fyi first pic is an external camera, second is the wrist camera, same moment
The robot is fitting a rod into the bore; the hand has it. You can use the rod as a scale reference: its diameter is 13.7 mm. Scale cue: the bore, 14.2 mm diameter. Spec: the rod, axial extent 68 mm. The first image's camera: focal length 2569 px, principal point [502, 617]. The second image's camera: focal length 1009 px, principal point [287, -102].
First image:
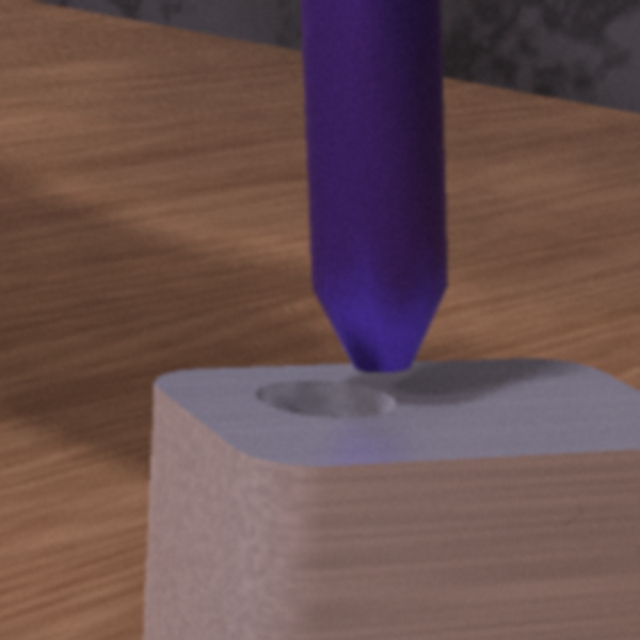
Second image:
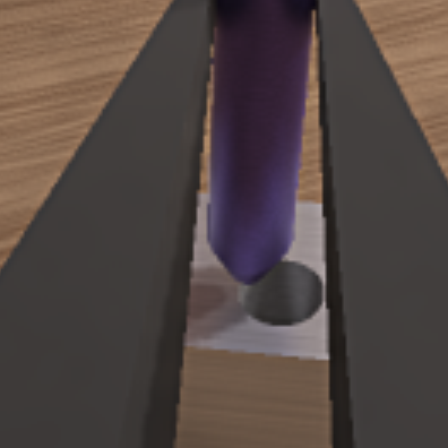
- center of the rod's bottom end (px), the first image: [382, 367]
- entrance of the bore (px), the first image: [326, 398]
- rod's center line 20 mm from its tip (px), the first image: [376, 168]
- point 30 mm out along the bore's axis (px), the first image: [346, 99]
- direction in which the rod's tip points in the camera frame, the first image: [0.02, 0.96, 0.29]
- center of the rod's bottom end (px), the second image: [247, 269]
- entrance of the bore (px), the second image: [281, 291]
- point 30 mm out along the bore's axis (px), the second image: [281, 142]
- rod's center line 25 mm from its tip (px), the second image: [255, 156]
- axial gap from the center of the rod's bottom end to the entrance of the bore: 3.3 mm
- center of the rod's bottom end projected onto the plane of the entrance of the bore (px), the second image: [248, 285]
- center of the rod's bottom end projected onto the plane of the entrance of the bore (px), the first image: [380, 398]
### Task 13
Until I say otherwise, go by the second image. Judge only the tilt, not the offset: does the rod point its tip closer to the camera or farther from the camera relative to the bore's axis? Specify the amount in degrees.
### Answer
6° farther
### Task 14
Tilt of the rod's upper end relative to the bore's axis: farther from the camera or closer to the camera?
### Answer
closer
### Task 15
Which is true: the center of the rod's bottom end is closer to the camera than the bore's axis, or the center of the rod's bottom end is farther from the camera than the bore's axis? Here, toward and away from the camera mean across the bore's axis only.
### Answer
farther
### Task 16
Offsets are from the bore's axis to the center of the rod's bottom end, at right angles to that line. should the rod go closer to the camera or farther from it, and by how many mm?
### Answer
closer to the camera, 1.6 mm
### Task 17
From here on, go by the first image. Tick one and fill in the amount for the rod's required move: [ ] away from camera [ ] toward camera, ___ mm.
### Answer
Toward camera, 1.7 mm
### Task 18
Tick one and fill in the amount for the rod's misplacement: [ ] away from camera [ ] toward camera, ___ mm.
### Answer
Away from camera, 1.7 mm
